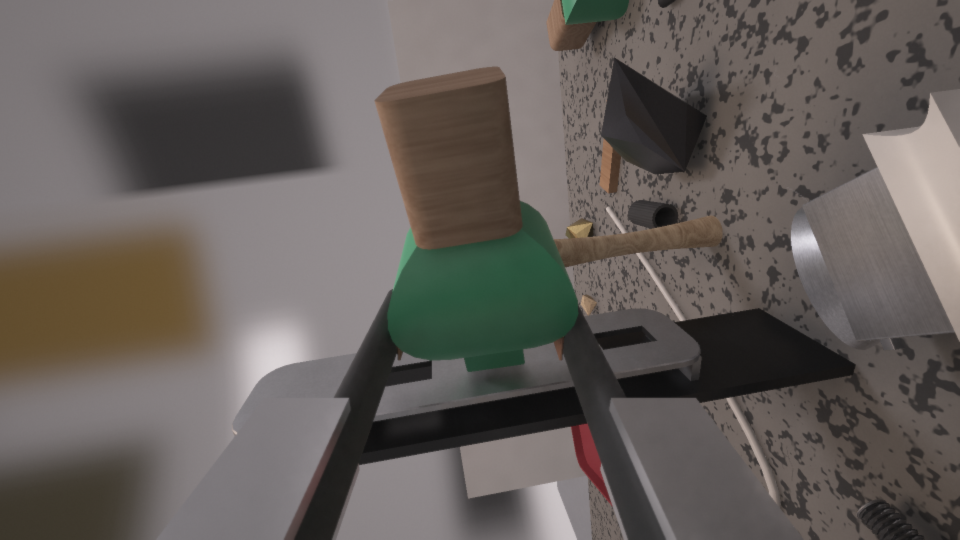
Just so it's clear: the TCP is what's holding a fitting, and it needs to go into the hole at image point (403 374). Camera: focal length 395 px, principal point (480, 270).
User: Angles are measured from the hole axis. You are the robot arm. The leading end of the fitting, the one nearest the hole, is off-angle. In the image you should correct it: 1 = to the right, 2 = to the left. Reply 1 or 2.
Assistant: 2

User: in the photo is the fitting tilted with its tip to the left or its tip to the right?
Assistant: right

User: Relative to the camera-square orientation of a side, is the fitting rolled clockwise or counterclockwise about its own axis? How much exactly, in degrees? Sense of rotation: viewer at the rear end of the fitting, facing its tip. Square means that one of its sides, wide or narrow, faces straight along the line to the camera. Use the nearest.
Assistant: clockwise, 4 degrees
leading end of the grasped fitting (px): (495, 357)

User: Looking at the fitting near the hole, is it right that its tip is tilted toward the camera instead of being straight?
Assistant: No

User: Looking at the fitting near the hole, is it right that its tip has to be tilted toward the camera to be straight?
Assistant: Yes

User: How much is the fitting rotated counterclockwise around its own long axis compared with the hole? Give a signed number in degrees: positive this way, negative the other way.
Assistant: -6

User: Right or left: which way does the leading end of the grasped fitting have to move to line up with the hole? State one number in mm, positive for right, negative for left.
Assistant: -32.1

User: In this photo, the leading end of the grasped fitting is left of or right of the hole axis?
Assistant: right
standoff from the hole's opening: 3.6 mm
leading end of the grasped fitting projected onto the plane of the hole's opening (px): (496, 366)
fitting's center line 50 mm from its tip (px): (469, 228)
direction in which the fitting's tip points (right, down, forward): [0.16, 0.83, 0.54]

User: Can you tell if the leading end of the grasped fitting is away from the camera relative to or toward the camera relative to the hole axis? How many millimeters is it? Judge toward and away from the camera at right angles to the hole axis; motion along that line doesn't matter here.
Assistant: toward, 6.0 mm

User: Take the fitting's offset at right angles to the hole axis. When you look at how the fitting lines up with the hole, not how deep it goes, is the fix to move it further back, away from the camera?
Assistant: Yes
